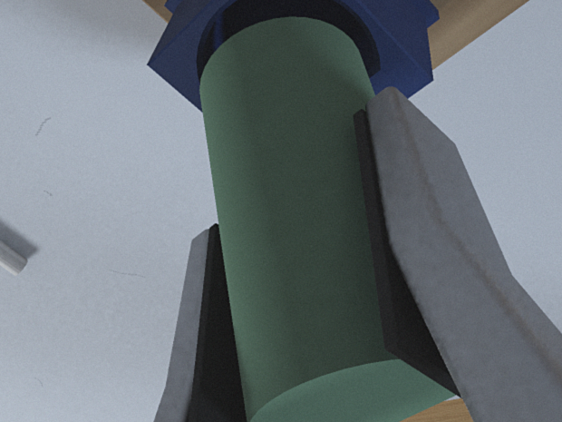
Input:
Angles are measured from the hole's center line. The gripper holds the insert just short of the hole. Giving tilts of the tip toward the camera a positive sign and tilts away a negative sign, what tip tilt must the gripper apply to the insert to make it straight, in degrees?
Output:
-9.5°
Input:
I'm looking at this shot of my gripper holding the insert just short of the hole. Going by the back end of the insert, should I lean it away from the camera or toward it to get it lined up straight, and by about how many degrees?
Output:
Toward the camera, 9.5°
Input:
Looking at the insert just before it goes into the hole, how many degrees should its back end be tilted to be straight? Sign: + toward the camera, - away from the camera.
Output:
+9.5°
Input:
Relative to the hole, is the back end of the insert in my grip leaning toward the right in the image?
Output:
Yes
